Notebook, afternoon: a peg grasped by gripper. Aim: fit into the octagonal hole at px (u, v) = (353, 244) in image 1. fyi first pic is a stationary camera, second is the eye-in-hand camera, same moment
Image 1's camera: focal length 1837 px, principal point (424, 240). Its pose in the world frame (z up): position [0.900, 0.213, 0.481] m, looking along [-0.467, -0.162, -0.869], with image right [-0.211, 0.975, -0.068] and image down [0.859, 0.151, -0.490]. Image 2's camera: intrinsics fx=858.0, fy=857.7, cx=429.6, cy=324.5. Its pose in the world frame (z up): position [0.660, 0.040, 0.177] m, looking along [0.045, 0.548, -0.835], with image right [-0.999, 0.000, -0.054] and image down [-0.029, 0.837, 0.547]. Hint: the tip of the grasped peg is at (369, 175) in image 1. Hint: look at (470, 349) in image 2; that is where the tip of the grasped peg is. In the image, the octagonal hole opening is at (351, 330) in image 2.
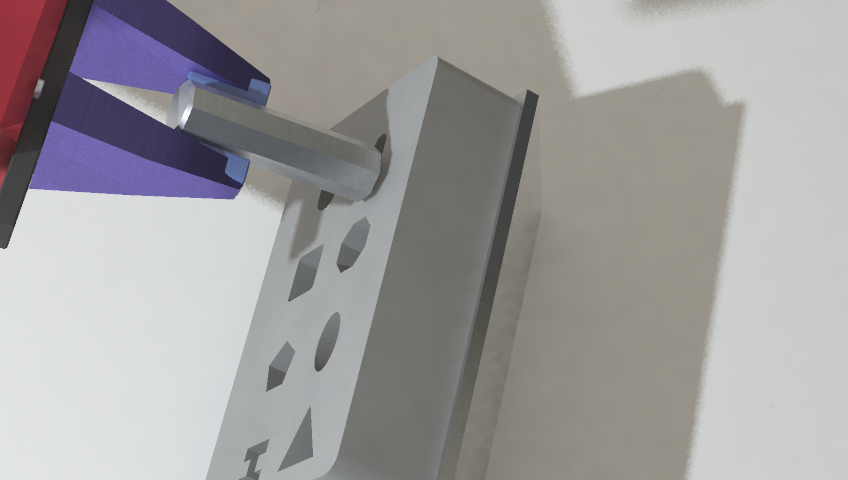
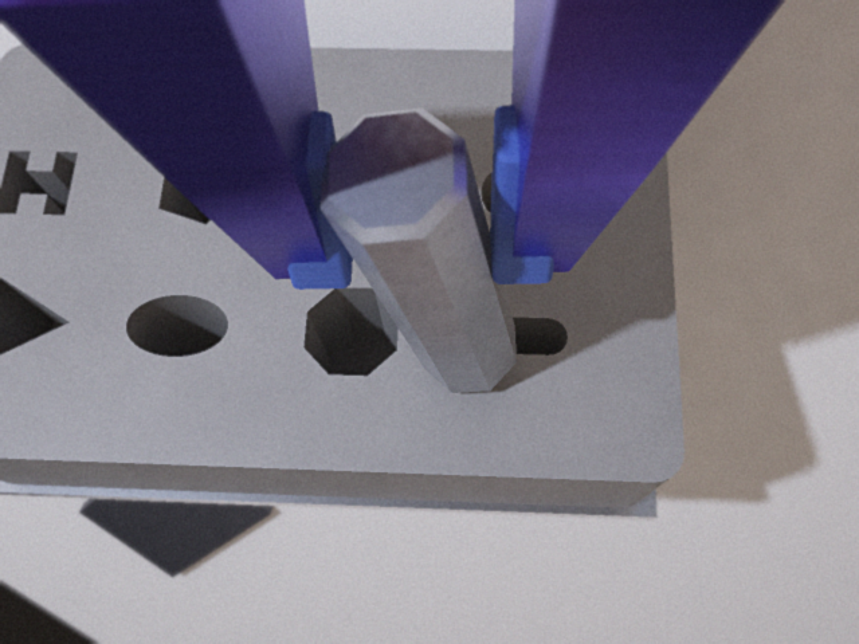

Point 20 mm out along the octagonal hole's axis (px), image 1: (288, 212)
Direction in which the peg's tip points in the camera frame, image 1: [0.84, 0.28, 0.46]
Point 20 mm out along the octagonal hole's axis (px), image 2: (334, 283)
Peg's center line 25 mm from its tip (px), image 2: (444, 290)
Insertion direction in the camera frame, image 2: [0.03, 0.34, 0.94]
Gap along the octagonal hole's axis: 2.0 mm
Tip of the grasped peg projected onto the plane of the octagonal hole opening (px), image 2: (470, 353)
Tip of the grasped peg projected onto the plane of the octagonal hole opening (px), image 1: (375, 178)

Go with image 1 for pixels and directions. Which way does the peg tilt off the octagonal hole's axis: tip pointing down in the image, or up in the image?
Up

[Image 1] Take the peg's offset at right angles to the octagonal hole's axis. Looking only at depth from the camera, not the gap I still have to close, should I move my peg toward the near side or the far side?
Toward the near side.

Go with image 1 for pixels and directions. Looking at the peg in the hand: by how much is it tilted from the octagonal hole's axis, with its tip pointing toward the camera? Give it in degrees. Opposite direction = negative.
-5

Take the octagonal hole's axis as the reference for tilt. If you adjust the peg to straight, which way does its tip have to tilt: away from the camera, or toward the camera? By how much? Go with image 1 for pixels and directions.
Toward the camera, 5 degrees

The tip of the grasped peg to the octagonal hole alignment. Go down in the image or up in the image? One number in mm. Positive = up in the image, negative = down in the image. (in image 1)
-18.4

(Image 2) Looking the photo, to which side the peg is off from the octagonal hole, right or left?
Right

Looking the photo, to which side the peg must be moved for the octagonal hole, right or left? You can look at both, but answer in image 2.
Left
